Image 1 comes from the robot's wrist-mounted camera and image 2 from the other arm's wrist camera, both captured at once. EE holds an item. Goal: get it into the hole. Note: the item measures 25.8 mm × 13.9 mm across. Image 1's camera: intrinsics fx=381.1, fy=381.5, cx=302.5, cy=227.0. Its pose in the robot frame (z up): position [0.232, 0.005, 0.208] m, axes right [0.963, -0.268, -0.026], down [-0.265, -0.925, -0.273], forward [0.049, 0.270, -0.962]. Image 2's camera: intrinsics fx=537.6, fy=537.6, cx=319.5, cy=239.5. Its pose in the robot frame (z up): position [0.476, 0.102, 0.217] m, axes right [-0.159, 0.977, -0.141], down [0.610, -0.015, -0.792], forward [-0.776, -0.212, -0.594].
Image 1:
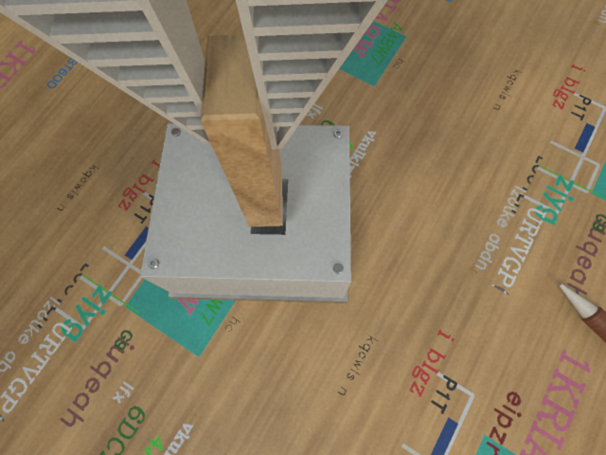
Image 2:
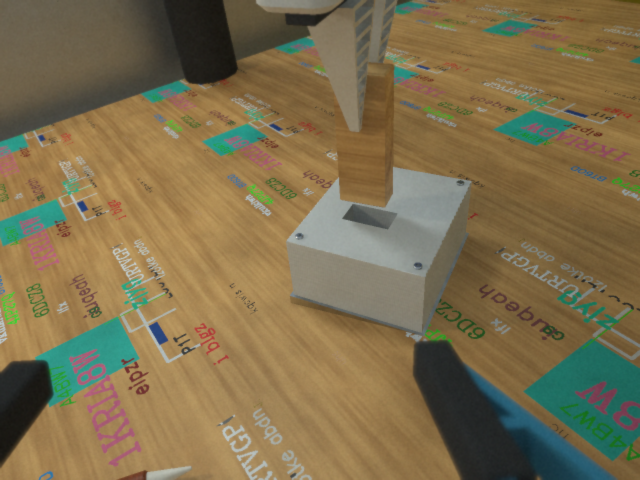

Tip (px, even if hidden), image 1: (266, 198)
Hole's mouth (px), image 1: (269, 205)
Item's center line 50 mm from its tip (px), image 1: (247, 129)
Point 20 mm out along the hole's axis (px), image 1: (264, 186)
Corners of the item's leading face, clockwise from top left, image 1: (252, 173), (280, 172), (280, 224), (251, 225)
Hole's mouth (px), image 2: (369, 216)
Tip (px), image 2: (366, 197)
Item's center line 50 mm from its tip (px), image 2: (364, 114)
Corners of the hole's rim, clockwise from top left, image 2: (352, 203), (398, 213), (388, 229), (341, 218)
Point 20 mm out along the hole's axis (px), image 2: (369, 186)
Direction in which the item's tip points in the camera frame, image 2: [0.08, 0.78, 0.62]
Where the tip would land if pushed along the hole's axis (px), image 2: (367, 215)
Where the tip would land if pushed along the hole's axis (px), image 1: (269, 209)

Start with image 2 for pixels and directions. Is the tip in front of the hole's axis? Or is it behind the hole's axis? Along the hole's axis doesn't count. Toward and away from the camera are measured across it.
Behind

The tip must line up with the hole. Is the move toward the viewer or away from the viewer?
Toward

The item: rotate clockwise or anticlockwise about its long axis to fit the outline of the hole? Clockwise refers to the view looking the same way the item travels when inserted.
Clockwise

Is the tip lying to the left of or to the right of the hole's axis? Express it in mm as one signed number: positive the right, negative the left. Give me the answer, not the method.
-1.6

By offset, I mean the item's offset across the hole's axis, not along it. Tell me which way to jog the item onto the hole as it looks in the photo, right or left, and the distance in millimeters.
Right, 1.6 millimeters

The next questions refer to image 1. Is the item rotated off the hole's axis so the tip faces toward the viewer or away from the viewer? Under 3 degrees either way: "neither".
neither

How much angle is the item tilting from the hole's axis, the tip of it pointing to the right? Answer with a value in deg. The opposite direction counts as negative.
0
